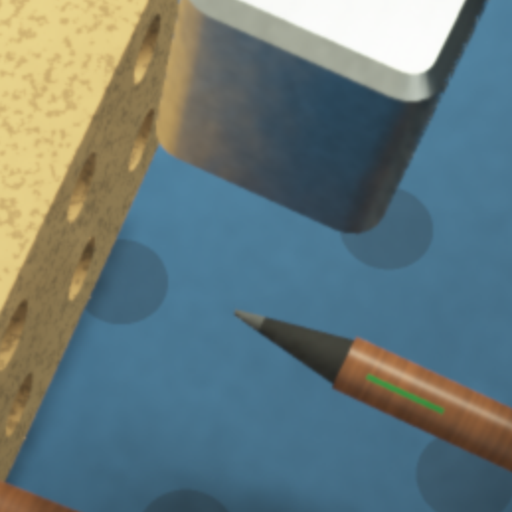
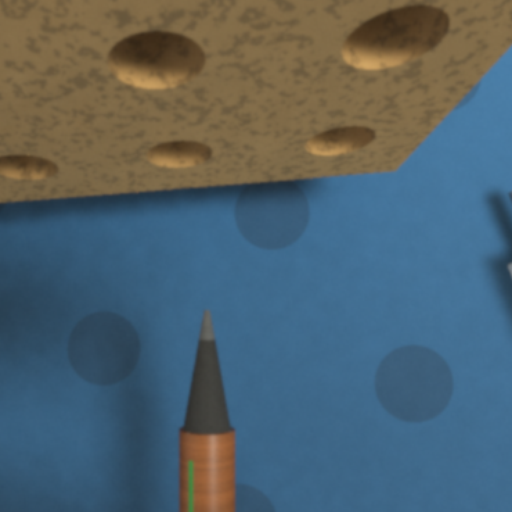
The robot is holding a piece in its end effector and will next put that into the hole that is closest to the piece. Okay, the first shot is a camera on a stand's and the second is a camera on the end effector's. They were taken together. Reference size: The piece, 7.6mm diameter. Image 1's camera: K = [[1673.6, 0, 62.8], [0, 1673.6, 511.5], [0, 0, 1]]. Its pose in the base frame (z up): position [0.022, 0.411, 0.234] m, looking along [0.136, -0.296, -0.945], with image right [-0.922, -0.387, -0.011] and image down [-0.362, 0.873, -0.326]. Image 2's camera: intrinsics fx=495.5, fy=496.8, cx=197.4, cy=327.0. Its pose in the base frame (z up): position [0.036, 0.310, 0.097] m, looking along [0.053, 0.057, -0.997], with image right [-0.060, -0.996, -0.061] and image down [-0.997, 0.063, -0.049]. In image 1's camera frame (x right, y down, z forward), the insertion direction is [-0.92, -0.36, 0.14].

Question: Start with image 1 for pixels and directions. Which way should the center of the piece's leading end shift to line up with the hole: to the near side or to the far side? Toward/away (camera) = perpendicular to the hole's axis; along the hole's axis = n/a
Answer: near side
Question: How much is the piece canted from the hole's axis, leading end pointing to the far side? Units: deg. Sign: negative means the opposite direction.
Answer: -1
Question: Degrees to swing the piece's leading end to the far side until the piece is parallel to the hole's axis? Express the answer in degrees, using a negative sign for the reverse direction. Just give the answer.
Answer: 1
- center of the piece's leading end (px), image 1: (234, 312)
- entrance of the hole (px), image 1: (82, 268)
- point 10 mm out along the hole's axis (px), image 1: (151, 294)
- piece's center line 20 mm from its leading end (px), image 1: (371, 375)
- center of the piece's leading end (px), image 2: (206, 310)
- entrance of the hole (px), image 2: (179, 154)
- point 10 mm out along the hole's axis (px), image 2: (183, 227)
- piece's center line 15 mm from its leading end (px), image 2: (206, 421)
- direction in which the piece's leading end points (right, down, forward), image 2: [0.00, -1.00, 0.00]
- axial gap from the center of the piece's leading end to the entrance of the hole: 21.2 mm
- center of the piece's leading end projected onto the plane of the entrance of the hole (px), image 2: (197, 157)
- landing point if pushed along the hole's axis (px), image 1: (89, 258)
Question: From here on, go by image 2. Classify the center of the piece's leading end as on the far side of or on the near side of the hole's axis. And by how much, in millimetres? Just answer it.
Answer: 1.1 mm to the far side
